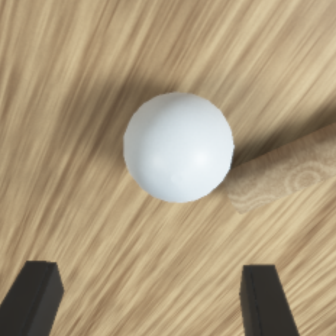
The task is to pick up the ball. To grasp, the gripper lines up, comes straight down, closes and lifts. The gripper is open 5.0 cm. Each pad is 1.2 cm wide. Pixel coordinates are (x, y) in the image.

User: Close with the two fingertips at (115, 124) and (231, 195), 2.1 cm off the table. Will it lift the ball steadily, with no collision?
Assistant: Yes
